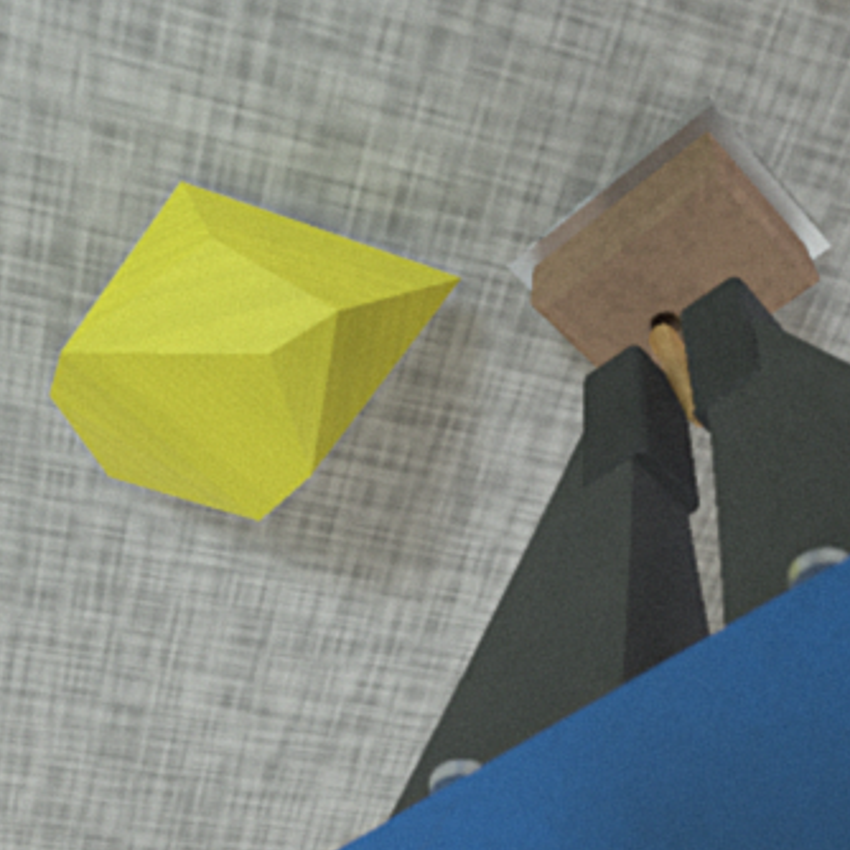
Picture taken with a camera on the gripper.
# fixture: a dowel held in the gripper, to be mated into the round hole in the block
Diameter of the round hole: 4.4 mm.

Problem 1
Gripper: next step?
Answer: Swing the dowel's back end 7.6° left and 12.5° away from the camera, pivoting on its tip. Shift the dowel 0.8 mm right and 0.7 mm towards the camera. Then slide it straight in.
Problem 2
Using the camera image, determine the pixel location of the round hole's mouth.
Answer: [666, 326]
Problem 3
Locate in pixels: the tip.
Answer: [662, 337]
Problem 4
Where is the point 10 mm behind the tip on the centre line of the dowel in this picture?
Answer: [675, 360]
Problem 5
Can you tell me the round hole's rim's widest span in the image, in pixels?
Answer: 30
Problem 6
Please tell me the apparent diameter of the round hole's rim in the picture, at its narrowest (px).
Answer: 25
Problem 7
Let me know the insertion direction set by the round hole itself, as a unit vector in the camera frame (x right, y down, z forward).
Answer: [-0.02, -0.48, 0.88]
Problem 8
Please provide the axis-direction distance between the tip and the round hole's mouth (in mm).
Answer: 1.6
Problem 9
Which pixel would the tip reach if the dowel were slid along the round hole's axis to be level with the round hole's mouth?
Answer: [661, 331]
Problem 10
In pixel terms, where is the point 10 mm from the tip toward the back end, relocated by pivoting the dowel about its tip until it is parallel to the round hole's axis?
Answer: [667, 375]
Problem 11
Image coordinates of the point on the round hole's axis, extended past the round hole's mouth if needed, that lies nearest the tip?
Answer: [667, 332]
